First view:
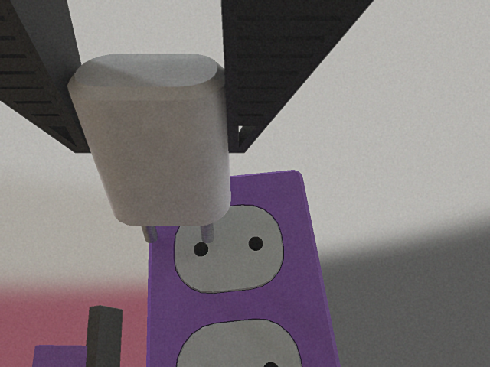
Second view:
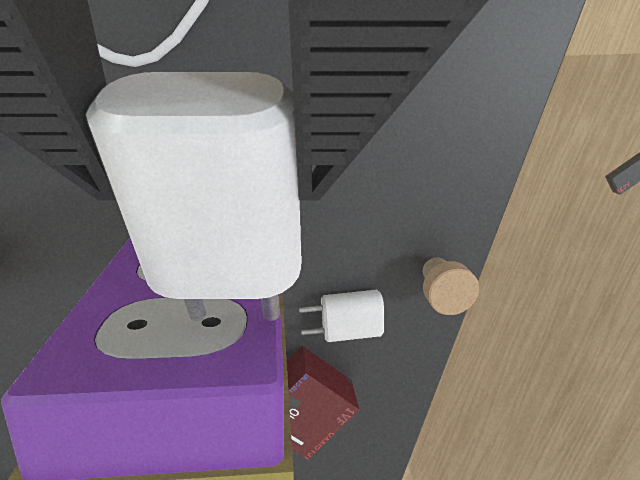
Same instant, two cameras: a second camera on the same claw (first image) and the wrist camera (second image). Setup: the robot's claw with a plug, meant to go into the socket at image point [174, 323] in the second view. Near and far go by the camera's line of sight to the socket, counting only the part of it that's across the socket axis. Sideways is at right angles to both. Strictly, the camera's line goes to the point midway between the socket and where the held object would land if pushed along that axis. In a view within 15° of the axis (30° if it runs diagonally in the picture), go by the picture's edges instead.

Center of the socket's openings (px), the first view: (228, 246)
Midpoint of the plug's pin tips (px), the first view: (179, 239)
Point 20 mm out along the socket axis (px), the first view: (224, 227)
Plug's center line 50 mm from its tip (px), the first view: (155, 109)
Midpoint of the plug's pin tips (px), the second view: (234, 315)
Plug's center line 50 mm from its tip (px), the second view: (201, 144)
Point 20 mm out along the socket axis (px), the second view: (167, 253)
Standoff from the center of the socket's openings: 3.7 mm
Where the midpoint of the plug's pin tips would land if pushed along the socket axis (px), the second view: (235, 327)
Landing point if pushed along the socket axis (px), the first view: (181, 242)

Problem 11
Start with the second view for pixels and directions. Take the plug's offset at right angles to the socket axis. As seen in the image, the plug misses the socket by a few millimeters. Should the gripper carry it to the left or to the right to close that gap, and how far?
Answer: To the left, 15.3 mm

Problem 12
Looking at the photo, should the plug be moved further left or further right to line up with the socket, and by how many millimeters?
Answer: Further left, 15.3 mm

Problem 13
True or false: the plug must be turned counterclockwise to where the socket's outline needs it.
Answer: True

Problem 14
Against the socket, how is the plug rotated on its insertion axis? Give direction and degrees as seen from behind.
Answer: Clockwise 6°

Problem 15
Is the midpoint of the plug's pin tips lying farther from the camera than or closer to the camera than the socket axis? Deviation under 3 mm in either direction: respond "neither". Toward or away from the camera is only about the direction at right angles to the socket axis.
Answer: Closer

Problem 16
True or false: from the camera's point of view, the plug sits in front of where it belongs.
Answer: True

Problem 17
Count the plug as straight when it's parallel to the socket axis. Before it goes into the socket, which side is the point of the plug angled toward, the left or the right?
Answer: It's angled toward the right.

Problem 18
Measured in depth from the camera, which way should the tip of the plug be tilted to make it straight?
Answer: Toward the camera

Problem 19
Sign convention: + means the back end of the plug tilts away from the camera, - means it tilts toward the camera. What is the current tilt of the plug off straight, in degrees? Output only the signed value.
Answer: -20

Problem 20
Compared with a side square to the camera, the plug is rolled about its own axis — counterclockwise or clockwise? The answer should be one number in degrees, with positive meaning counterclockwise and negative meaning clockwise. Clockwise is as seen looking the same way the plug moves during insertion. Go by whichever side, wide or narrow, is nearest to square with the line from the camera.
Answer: -16
